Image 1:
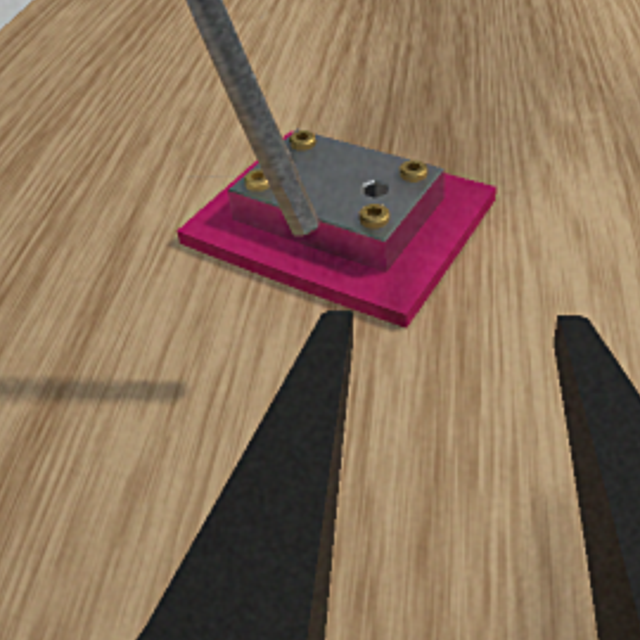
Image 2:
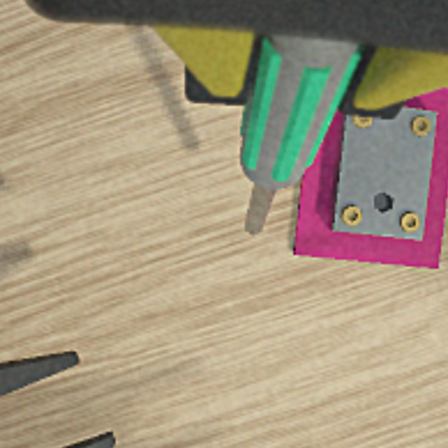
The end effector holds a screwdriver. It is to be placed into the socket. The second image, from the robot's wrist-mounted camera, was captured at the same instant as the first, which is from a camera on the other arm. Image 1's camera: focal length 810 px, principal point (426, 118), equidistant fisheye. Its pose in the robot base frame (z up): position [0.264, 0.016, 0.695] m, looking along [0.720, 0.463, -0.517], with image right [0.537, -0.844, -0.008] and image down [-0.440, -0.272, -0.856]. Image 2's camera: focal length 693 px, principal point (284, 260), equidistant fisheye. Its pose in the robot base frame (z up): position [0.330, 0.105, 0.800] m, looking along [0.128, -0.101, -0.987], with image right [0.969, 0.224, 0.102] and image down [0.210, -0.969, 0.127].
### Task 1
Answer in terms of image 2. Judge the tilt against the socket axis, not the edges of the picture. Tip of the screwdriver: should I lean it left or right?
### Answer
Right.
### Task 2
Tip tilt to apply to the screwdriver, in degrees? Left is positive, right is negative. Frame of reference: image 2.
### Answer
-2°
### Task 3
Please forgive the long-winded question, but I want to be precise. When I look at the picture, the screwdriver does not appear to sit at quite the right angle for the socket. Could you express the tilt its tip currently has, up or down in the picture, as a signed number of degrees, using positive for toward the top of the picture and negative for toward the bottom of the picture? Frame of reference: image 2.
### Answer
-20°
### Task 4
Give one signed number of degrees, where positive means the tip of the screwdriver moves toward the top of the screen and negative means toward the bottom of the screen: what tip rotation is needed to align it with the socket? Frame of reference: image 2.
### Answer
20
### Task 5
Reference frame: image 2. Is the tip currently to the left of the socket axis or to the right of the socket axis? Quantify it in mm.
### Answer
left, 42.7 mm
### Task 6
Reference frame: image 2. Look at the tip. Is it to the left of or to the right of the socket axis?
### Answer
left
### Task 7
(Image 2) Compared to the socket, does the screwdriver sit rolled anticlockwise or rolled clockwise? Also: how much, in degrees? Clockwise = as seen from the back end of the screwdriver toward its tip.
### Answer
Hard to tell from this view: somewhere between 24° clockwise and 9° anticlockwise. I'd look again from closer, or from another side.
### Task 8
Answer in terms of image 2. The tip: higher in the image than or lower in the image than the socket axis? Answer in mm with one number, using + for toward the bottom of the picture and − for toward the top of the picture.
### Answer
5.9
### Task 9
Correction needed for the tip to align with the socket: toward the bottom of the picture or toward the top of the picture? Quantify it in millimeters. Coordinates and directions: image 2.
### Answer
up, 5.9 mm
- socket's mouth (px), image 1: (375, 188)
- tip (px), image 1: (306, 228)
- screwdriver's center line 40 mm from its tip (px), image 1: (211, 17)
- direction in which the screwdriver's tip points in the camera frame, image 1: [0.33, 0.87, 0.36]
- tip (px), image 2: (253, 226)
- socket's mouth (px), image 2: (383, 202)
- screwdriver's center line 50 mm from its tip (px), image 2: (272, 161)
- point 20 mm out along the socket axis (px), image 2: (400, 205)
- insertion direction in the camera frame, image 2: [-0.10, -0.13, 0.99]
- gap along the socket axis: 22.2 mm
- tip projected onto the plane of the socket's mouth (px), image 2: (249, 221)
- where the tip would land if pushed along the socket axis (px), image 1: (318, 318)
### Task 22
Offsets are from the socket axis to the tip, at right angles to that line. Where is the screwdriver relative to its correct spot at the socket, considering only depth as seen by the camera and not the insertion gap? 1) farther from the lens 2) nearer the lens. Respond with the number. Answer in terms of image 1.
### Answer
2
